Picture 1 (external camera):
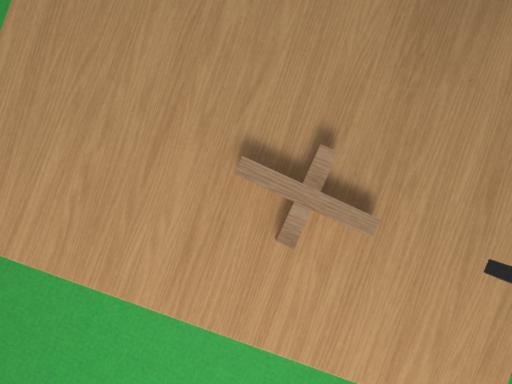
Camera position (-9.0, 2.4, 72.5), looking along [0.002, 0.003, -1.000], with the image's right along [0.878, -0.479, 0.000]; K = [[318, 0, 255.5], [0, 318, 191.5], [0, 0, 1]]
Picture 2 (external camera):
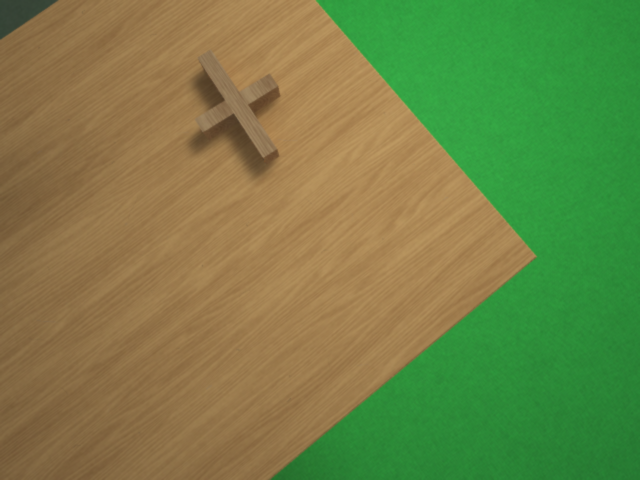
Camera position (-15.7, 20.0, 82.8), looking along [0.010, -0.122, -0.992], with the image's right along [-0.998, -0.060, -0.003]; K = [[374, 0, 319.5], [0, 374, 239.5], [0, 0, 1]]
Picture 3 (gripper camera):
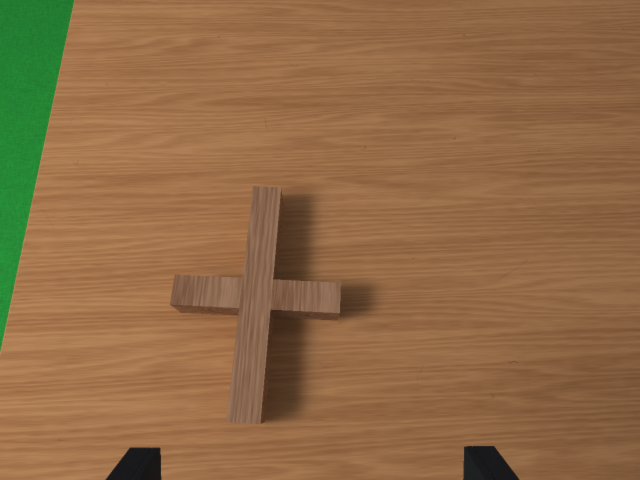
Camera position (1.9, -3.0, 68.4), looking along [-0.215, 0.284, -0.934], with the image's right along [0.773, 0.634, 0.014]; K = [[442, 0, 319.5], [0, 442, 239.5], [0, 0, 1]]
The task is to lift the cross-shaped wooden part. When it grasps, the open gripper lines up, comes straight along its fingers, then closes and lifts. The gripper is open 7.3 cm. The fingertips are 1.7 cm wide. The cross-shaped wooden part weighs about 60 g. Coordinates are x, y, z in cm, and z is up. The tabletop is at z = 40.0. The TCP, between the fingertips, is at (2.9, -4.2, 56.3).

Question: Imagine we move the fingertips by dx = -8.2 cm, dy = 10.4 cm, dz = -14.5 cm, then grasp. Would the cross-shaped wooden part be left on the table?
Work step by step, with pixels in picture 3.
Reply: Open fingertips: (262, 218) and (374, 219)
Their height above the table: 1.8 cm
Way in: a finger hits the cross-shaped wooden part at (260, 231).
Answer: Yes

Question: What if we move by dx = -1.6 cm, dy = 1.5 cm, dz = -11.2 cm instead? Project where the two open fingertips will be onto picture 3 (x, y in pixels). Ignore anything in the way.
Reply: (234, 396) and (382, 396)

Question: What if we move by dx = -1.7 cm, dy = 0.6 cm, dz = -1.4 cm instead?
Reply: (151, 412) and (407, 411)
